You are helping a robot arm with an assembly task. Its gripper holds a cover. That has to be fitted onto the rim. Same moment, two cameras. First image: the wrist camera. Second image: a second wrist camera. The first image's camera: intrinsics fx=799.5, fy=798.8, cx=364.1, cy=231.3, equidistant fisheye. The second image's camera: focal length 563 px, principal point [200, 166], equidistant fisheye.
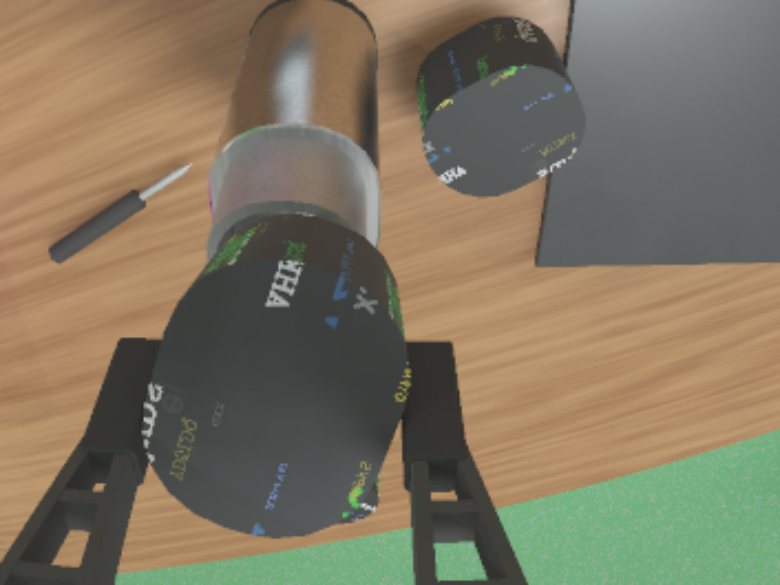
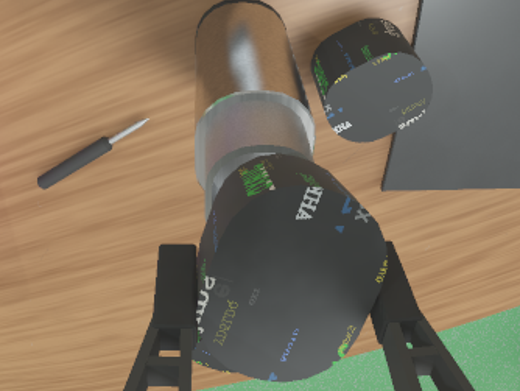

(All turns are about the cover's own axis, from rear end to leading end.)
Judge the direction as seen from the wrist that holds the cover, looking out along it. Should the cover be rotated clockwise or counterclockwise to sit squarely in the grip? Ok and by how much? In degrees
counterclockwise, 19 degrees
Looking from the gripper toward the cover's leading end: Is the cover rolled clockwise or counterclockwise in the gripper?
clockwise
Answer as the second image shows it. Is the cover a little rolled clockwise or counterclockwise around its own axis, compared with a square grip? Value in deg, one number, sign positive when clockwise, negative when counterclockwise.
19
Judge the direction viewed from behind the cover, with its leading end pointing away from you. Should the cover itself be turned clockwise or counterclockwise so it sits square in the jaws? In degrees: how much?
counterclockwise, 19 degrees
